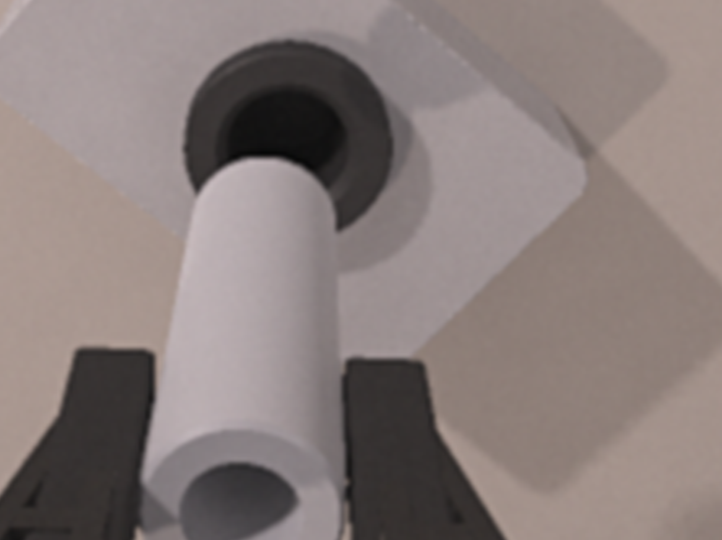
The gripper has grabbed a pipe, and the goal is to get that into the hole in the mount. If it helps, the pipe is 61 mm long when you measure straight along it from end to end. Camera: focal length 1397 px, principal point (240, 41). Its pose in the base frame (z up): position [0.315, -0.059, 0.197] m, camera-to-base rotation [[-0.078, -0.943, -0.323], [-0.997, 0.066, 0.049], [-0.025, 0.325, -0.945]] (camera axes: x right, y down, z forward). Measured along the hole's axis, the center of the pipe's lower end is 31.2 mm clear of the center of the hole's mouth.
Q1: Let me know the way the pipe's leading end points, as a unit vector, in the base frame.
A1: [-0.04, -0.02, -1.00]
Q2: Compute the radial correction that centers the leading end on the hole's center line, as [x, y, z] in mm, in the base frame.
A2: [-3.3, -3.1, 0.0]
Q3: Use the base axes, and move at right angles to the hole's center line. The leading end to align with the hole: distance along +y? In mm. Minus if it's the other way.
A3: -3
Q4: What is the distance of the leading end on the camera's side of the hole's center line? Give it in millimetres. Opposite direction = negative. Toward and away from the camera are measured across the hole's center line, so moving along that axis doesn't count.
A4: +3
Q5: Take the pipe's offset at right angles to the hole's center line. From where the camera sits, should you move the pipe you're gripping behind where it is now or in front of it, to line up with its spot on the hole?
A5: Behind
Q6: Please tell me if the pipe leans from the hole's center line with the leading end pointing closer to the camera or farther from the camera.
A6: farther
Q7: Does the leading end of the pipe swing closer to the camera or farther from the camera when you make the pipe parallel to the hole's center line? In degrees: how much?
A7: closer, 2°
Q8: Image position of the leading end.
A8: (263, 225)
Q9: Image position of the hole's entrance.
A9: (287, 151)
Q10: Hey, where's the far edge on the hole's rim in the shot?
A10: (287, 207)
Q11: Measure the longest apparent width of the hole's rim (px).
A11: 124 px
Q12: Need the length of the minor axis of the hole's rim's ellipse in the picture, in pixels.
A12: 113 px
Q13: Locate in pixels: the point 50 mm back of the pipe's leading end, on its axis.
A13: (246, 443)
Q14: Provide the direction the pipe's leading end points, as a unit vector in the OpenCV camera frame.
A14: [0.05, -0.29, 0.96]
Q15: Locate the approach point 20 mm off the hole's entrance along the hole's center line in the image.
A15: (288, 209)
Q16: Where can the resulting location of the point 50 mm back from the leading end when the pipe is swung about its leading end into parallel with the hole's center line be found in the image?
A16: (258, 459)
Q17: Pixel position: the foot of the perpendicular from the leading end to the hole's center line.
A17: (289, 247)
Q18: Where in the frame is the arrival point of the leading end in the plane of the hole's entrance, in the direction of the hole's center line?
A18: (265, 132)
